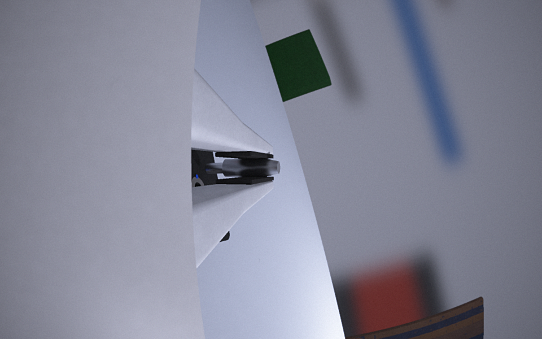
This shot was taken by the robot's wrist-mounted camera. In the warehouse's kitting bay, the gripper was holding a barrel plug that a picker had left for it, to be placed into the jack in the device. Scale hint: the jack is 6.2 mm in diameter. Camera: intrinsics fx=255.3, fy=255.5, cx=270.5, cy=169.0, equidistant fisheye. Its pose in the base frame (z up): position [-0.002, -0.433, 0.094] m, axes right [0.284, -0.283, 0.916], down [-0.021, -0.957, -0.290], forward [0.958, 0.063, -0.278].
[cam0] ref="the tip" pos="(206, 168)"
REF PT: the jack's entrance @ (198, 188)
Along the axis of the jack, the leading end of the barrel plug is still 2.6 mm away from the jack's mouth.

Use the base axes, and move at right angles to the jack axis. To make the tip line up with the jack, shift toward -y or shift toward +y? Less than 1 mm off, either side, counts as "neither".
-y
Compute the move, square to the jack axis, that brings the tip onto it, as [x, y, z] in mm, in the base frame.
[-8.3, -9.1, 0.0]
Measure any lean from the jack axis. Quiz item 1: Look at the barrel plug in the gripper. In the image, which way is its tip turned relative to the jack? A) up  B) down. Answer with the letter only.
A
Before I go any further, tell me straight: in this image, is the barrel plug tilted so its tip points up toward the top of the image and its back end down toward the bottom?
Yes
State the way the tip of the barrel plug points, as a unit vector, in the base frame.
[-0.01, 0.28, -0.96]
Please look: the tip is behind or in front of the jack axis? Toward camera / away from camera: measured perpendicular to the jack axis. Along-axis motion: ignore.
behind
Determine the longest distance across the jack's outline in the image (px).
13 px
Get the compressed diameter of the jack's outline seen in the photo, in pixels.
7 px
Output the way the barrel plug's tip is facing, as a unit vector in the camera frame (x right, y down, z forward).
[-0.96, 0.01, 0.27]
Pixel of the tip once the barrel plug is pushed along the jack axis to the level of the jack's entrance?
(202, 169)
